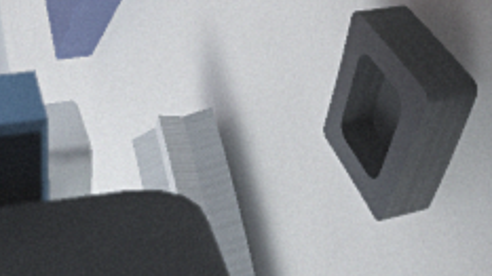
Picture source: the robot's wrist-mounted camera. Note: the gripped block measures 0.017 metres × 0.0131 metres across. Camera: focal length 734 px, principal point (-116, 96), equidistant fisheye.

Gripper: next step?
It's lined up and straight, so slide it straight in.
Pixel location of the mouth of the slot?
(369, 117)
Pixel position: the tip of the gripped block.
(83, 162)
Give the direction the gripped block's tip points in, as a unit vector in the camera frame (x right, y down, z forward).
[0.99, -0.14, -0.08]
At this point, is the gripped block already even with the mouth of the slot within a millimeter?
No
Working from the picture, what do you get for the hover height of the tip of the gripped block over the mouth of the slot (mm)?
52.2
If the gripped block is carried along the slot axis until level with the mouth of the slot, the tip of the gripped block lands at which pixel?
(369, 115)
